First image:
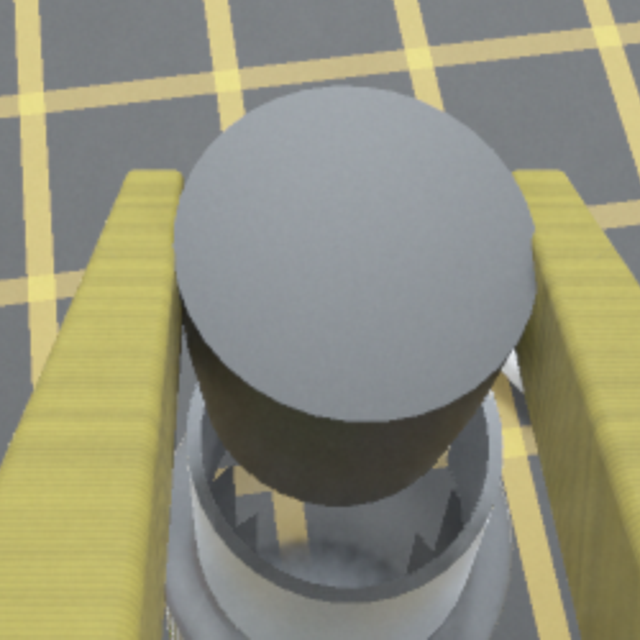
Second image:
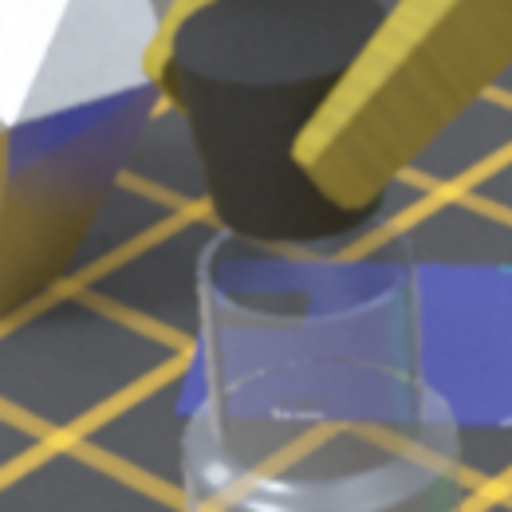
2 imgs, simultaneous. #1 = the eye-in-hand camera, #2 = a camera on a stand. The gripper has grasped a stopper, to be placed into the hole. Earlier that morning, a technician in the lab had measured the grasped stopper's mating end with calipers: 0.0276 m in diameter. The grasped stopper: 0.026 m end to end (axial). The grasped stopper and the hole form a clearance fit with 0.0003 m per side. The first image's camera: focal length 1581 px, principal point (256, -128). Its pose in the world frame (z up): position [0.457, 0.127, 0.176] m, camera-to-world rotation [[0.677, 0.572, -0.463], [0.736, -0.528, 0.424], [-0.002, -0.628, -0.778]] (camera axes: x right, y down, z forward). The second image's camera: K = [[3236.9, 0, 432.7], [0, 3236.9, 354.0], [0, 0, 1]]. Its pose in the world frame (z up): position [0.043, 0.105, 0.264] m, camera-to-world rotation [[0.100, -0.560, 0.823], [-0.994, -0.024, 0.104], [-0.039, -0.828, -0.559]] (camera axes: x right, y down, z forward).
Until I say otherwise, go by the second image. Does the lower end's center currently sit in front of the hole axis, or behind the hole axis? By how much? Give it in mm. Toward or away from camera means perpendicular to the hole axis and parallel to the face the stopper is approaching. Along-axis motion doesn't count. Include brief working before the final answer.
The second image: lower end at (300, 196), hole at (307, 262)
The first image: lower end at (332, 372), hole at (344, 434)
Let g be the gap along the axis, d the offset away from the second image's camera, and s the offset to the right in the second image
s ≈ -0.3 mm
In the second image it looks 9.1 mm out along the axis: 0.85 g + 0.53 d = 9.1
In the first image it looks -1.8 mm across the axis (right is positive): 0.88 d - 0.48 s = -1.8
Solving: g = 12.1 mm, d = -2.2 mm
Answer: In front, 2.2 mm
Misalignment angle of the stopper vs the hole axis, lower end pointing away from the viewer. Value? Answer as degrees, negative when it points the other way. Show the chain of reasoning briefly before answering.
If it were straight, the stopper would be seen about 59° from end-on
It's seen about 60° from end-on
Its rear end leans 60 - 59 = 1° away from the viewer, so its lower end points toward the viewer
Answer: -1
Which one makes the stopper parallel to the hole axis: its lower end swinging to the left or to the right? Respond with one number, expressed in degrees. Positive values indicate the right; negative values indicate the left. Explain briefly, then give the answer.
Lower end at (300, 196)
20 mm back along its center line: (284, 69)
If it were straight, that would be at (291, 69)
The difference has a component of 6.5 px to the left
At about 7.43 px/mm, that's 6.5 / 7.43 = 0.9 mm
Its rear end leans asin(0.9 / 20) = 3° that way, so its lower end points to the right
Answer: -3
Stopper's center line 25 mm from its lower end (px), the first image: (355, 245)
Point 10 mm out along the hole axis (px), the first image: (349, 396)
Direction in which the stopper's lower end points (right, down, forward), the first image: [-0.04, 0.65, 0.76]
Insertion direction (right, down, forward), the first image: [0.00, 0.63, 0.78]
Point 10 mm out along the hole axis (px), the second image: (303, 201)
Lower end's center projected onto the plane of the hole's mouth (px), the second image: (306, 270)
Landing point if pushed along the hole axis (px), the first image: (328, 419)
